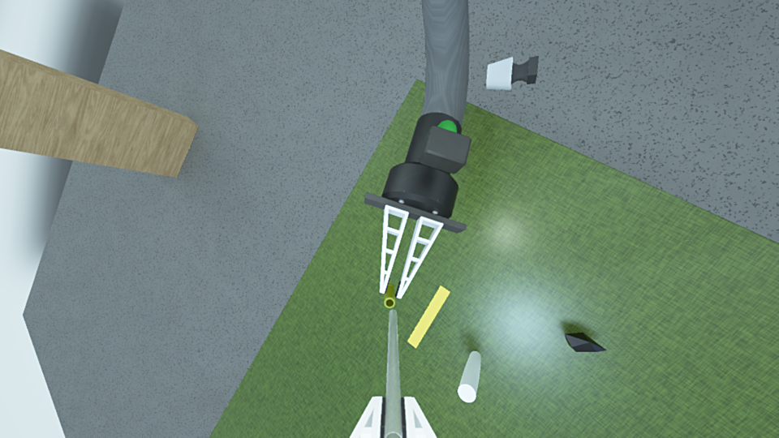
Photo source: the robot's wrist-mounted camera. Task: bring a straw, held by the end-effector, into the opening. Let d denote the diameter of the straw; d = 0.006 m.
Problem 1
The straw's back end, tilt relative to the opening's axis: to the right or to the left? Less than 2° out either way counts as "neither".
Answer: neither
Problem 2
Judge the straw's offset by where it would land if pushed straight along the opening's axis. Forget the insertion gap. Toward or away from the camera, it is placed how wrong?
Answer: Too much toward the camera
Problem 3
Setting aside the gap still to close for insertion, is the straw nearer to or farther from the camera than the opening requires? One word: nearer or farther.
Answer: nearer
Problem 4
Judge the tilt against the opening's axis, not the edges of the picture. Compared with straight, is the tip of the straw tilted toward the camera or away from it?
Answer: The tip is tilted 7° away from the camera.
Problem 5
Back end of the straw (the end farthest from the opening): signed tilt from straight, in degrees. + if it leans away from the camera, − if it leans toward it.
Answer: -7°
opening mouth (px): [389, 303]
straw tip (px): [393, 313]
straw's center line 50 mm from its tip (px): [393, 341]
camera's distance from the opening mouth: 24.7 cm
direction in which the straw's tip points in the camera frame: [0.02, 0.02, 1.00]
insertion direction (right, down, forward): [0.01, -0.11, 0.99]
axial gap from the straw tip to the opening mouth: 28.7 mm
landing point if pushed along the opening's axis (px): [392, 298]
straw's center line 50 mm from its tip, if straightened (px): [393, 352]
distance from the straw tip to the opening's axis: 5.1 mm
